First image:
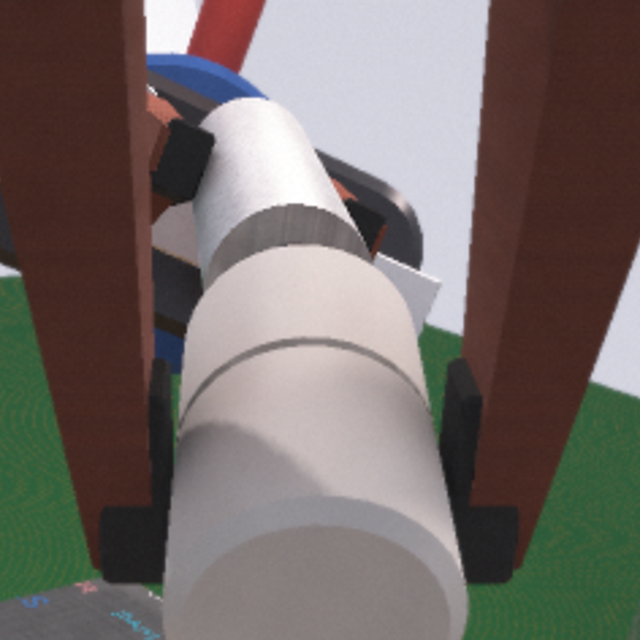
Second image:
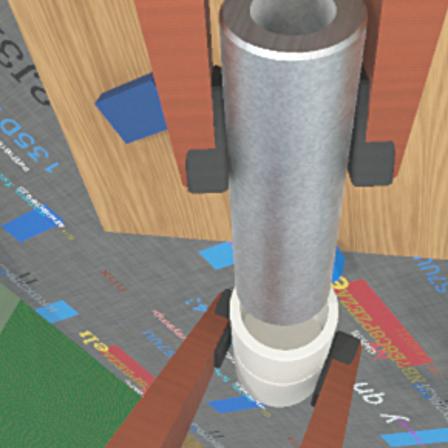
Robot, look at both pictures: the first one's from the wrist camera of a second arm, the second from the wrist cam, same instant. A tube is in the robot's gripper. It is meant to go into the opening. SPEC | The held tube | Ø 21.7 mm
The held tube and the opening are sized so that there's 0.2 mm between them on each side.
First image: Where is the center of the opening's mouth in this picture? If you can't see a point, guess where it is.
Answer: [299, 354]
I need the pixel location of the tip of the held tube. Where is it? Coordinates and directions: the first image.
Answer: [290, 293]
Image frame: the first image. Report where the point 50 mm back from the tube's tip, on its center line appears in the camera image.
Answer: [259, 195]
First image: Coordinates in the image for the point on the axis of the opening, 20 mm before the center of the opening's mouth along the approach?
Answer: [295, 276]
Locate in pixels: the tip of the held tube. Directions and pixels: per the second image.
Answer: [282, 284]
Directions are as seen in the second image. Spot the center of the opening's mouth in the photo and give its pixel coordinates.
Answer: [284, 307]
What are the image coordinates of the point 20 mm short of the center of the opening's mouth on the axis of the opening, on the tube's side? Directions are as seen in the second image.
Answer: [287, 274]
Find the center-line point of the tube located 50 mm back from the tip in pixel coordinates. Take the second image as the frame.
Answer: [288, 122]
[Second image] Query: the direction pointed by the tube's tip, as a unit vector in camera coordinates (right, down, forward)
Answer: [0.04, 0.63, 0.78]
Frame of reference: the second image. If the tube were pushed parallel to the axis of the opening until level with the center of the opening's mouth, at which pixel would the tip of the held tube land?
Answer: [280, 307]
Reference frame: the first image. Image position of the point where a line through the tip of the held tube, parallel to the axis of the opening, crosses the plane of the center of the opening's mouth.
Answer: [293, 351]
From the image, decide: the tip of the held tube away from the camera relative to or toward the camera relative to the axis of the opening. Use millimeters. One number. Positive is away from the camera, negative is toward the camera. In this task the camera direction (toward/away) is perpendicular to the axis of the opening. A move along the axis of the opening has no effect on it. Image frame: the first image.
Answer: -0.4
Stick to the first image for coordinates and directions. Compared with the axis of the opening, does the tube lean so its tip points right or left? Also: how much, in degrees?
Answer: right, 5.0 deg
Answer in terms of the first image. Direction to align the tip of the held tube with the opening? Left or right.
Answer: right
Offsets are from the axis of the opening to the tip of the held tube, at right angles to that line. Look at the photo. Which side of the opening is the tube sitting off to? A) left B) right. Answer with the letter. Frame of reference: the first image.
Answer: A
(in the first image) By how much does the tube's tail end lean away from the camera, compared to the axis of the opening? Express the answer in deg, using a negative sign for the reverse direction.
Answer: 8.7
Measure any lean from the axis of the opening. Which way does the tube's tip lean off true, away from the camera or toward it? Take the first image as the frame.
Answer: Toward
